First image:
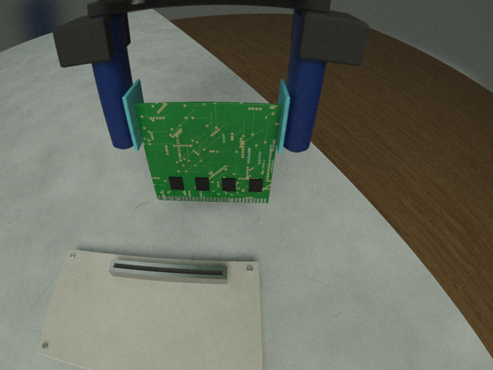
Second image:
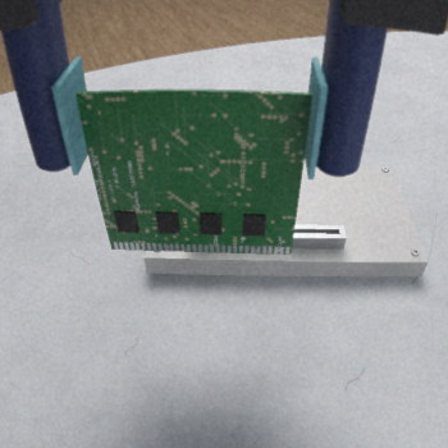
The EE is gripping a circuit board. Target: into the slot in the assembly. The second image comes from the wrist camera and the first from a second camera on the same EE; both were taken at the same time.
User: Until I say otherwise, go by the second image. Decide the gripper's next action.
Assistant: Move the circuit board 25.8 mm to the right and 33.3 mm further from the camera. Then guide it straight in.
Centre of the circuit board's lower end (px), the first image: [212, 201]
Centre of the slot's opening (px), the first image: [165, 270]
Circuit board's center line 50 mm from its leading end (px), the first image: [207, 124]
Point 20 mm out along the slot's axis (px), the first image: [157, 251]
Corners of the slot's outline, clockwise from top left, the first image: [114, 262], [222, 270], [222, 275], [113, 267]
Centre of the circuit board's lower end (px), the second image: [200, 250]
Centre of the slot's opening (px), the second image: [267, 230]
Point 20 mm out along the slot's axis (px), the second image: [269, 195]
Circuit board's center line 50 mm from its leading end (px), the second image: [192, 126]
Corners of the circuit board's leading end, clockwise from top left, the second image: [115, 246], [287, 251], [288, 254], [114, 249]
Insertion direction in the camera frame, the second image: [-0.04, 0.71, 0.70]
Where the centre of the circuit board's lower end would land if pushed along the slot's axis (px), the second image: [203, 289]
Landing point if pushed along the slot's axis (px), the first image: [213, 224]

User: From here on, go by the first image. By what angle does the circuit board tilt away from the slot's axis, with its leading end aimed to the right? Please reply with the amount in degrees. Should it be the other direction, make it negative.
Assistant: 0
